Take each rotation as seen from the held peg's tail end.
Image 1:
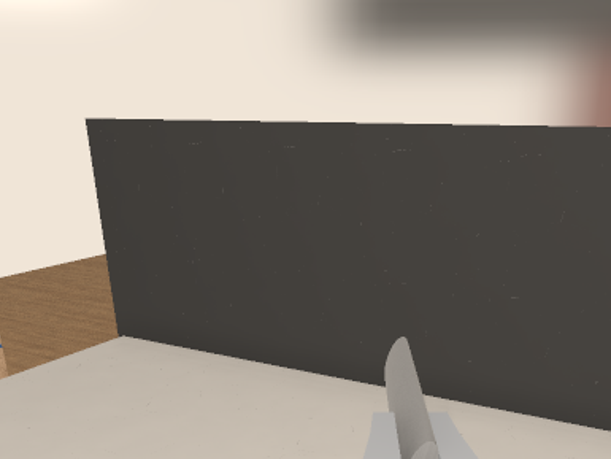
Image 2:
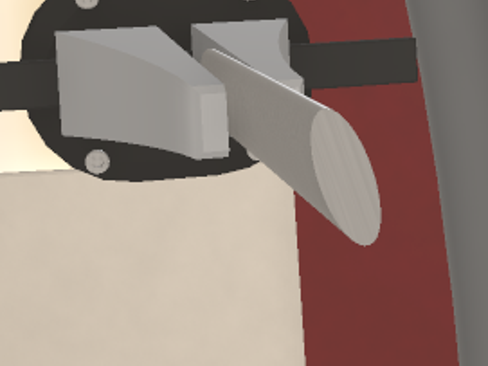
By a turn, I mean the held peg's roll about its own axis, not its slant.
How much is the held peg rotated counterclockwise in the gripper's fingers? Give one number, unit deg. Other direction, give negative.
-17

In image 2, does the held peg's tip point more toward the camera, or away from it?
toward

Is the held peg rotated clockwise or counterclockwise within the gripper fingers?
clockwise
